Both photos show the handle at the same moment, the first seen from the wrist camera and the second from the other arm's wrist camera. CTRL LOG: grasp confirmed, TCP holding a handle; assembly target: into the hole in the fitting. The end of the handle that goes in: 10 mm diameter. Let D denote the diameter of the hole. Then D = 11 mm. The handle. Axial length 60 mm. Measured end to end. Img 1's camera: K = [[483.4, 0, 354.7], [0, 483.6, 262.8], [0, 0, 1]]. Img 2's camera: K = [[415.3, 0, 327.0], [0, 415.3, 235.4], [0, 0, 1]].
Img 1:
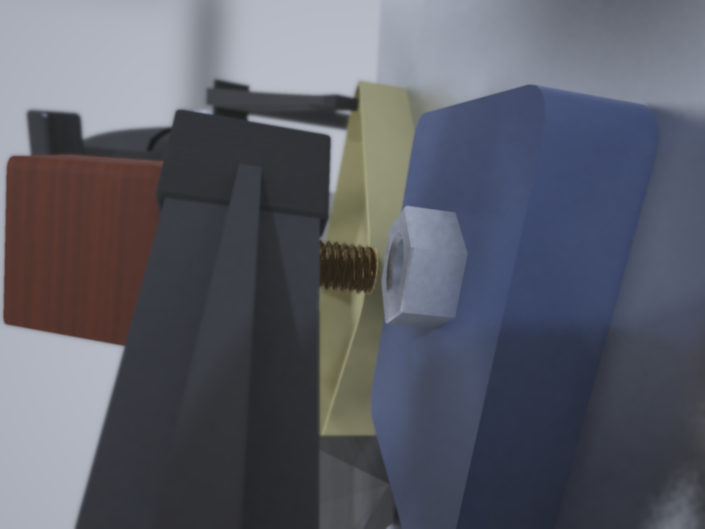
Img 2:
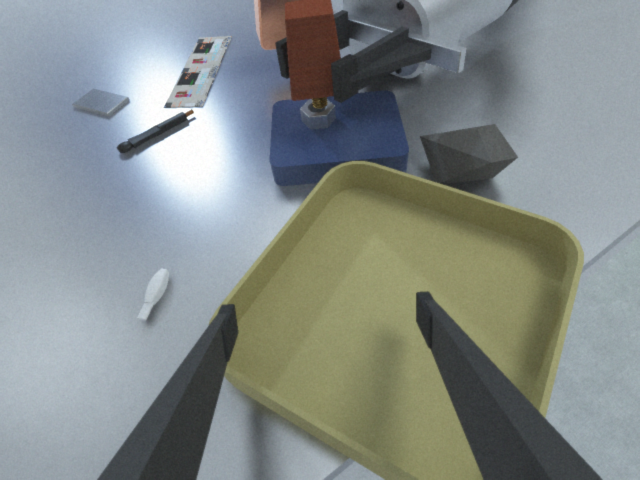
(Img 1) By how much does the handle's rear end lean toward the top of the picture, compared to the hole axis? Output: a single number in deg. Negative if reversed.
0
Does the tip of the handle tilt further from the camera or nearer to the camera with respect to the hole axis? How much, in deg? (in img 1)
Further, 4°
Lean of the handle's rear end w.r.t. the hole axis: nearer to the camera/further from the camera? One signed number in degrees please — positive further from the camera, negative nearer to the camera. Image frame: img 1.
-4
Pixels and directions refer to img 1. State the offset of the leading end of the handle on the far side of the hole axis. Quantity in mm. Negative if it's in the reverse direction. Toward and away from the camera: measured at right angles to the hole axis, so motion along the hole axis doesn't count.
3.6
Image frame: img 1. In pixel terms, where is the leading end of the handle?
[372, 270]
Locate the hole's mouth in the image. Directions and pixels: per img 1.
[394, 266]
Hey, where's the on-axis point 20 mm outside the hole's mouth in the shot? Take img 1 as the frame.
[291, 254]
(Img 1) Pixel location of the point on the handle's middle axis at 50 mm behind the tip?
[102, 238]
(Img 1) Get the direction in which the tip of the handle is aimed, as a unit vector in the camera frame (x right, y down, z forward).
[0.97, 0.12, 0.21]
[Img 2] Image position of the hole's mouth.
[317, 106]
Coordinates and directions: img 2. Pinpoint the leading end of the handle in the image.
[320, 104]
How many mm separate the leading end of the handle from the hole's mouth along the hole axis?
3.5 mm
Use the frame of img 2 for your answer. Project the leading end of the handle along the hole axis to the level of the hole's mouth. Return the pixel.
[320, 109]
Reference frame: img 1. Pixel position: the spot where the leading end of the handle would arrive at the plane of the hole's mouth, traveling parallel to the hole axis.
[389, 272]
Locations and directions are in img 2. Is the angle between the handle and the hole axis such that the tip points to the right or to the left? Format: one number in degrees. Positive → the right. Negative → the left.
1
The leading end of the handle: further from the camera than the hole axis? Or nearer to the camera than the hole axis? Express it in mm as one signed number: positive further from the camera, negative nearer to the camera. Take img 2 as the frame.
-3.3
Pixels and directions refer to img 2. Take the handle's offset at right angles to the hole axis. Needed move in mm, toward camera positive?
-3.3 mm
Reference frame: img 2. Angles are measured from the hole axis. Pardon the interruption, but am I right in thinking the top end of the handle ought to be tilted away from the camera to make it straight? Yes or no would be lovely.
No
